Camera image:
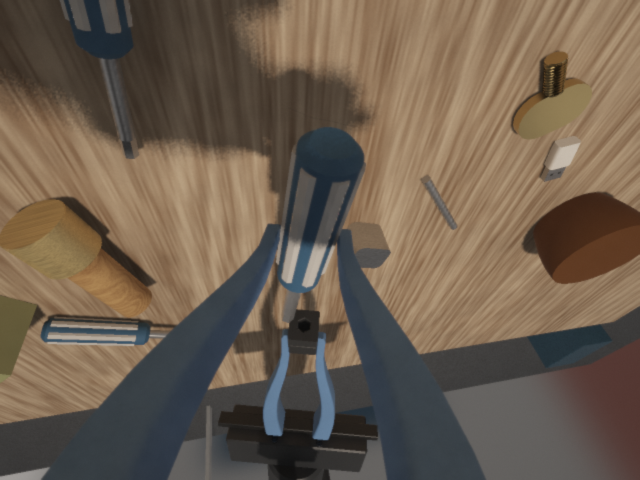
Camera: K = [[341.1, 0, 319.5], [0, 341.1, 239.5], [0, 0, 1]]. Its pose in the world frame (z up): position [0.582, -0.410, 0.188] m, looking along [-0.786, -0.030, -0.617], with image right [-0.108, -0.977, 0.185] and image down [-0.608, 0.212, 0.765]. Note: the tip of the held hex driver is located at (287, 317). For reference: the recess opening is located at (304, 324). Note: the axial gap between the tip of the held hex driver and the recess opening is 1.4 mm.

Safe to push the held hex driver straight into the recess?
No. Tilt the held hex driver's rear end 7° left, pivoting on its leading end. Twist it 17° clockwise, as seen from its rear end. Move the held hex driver 0.0089 m right and 0.0042 m toward the camera. Then push it straight in.
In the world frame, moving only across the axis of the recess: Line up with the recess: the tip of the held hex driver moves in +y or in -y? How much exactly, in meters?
0.0082 m -y
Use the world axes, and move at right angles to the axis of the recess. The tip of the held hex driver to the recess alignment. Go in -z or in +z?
+z
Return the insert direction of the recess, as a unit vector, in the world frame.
[-0.99, 0.14, -0.07]
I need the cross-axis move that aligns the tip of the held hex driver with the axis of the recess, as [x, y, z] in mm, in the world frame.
[-1.6, -8.2, 5.1]
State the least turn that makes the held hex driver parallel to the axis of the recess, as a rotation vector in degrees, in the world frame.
[0, 2, 7]
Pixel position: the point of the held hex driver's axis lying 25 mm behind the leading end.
(292, 297)
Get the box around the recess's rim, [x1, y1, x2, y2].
[297, 318, 310, 331]
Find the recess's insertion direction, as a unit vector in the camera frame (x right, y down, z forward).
[-0.05, 0.58, 0.81]
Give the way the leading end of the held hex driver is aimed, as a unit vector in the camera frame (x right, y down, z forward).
[-0.18, 0.56, 0.81]
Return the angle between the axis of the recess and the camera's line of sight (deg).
21
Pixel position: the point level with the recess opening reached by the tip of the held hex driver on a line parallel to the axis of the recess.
(287, 318)
